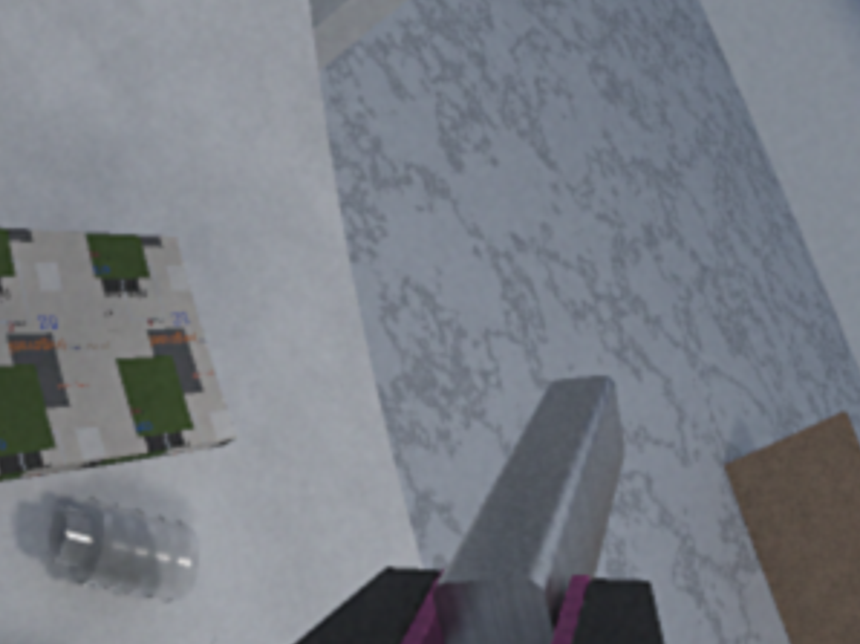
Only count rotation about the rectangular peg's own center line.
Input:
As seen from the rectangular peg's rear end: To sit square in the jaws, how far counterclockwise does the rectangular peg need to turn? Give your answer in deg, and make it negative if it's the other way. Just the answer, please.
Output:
-7

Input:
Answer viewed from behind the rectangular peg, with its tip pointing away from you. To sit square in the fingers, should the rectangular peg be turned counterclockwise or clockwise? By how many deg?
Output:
7° clockwise
